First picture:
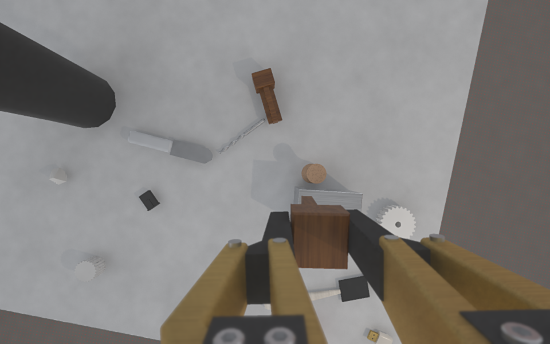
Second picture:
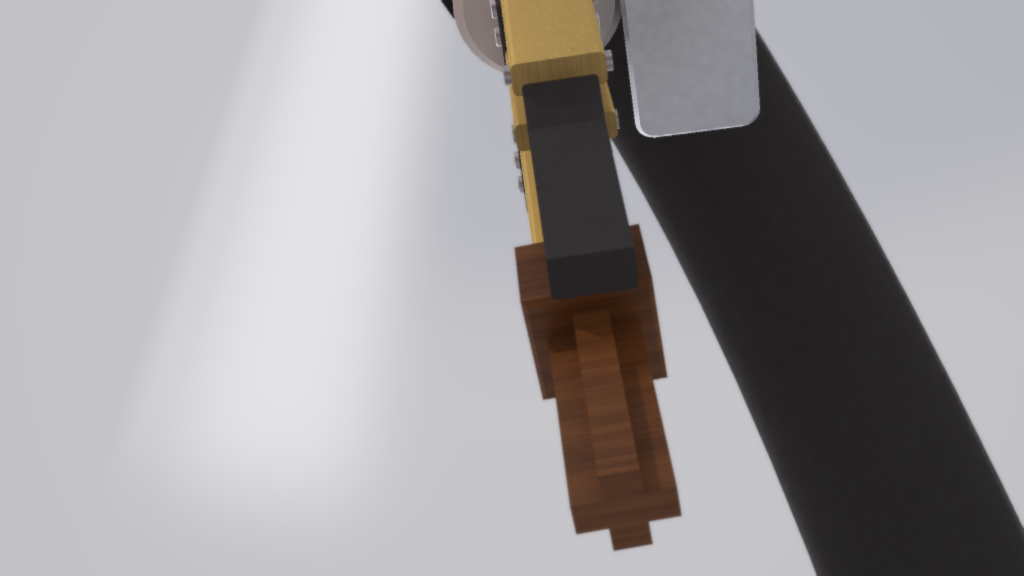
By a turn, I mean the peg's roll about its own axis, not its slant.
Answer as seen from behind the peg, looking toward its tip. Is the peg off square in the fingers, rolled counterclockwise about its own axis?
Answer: no
